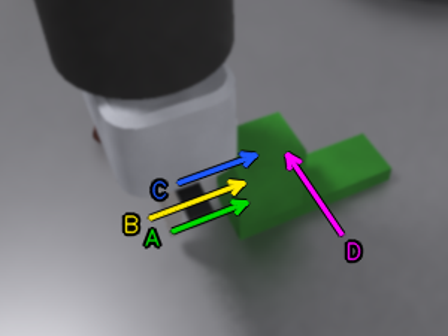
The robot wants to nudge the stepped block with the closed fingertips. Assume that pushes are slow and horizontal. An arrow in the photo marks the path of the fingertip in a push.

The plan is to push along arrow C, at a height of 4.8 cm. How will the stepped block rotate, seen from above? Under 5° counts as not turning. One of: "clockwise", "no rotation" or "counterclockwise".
no rotation

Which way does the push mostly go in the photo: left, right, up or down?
right
